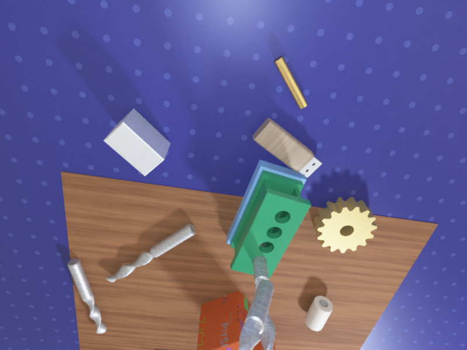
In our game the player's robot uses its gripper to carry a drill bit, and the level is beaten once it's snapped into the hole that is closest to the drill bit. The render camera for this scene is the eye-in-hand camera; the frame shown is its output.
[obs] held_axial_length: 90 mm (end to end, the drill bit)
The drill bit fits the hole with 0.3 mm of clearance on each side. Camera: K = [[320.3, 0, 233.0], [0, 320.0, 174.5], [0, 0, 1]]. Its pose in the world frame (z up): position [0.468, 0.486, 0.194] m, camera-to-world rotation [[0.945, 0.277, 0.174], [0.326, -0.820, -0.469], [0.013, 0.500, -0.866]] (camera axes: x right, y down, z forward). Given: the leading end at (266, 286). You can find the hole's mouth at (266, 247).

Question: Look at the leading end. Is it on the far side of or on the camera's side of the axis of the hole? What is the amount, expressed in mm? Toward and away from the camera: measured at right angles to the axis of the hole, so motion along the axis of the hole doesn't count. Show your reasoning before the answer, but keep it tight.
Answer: Leading end at (266, 286), hole at (266, 247)
Gap along the axis ≈ 29.7 mm
Pushed straight in, it lands at (261, 250)
Its miss has a component of 2.4 px away from the camera
Scale that way ≈ 1.13 px/mm
Offset = 2.4 / 1.13 = 2.1 mm
=> 2.1 mm to the far side
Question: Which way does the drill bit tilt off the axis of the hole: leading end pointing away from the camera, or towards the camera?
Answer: away
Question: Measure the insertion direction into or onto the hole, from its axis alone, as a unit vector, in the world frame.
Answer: [0.00, 0.00, -1.00]
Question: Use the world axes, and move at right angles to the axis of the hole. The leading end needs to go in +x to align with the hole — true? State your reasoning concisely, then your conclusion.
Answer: Move right ≈ 3.5 mm, along [0.89, 0.46, 0.00]
Move away from the camera ≈ -2.1 mm, along [0.46, -0.89, 0.00]
x: 3.5 × 0.89 + -2.1 × 0.46 = 2.1 mm
=> yes
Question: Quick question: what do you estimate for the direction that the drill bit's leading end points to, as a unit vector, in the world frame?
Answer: [0.36, -0.28, -0.89]
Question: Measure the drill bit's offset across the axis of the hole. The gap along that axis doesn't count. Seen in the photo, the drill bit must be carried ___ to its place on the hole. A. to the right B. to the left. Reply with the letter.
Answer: A
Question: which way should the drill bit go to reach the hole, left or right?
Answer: right
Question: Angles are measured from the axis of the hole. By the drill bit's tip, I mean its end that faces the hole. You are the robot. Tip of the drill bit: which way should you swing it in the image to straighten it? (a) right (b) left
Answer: b
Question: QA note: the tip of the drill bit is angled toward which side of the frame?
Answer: Right
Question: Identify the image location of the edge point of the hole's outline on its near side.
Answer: (265, 241)
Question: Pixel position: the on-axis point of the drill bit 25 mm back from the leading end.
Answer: (259, 309)
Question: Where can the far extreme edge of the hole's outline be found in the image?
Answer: (267, 252)
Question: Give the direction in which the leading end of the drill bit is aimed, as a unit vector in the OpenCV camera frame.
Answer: [0.24, -0.12, 0.96]
